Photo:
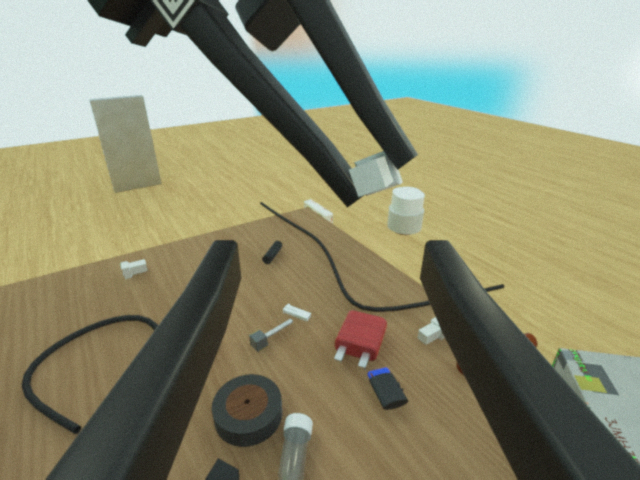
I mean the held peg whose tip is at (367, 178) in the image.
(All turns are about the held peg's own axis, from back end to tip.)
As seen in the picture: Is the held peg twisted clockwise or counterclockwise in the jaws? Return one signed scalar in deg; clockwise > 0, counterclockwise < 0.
17
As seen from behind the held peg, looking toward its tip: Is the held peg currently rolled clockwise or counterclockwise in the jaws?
Counterclockwise
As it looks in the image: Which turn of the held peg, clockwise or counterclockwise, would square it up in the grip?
Counterclockwise
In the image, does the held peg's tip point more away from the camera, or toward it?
Toward
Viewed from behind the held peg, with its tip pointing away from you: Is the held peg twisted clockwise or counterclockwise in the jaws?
Counterclockwise
